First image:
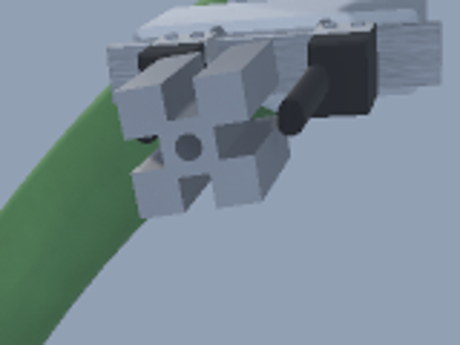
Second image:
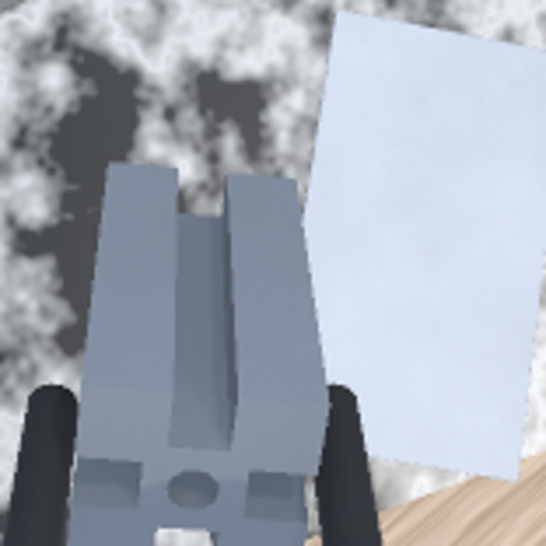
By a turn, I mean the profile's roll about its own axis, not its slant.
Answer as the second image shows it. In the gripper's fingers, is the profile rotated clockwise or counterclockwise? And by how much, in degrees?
5.8° clockwise

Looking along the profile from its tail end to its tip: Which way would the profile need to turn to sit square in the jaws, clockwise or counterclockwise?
Counterclockwise

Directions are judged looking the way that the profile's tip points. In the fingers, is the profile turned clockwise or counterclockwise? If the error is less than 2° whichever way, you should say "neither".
Clockwise
